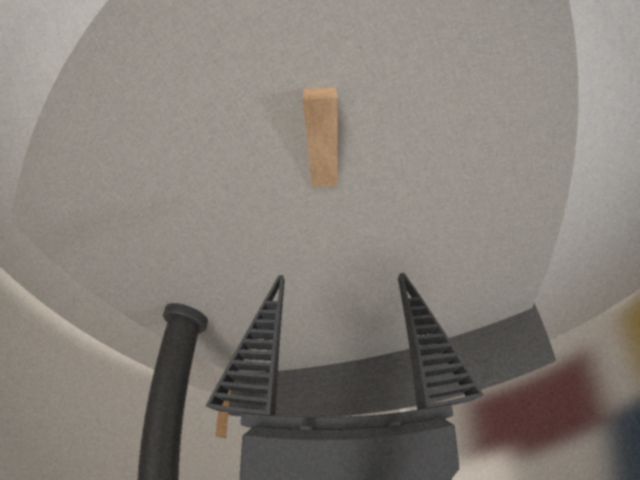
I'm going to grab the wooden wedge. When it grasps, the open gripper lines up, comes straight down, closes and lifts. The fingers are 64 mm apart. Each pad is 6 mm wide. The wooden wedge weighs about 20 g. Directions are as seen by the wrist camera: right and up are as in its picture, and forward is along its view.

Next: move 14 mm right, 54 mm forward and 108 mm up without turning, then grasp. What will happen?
A finger hits the wooden wedge on the way in.
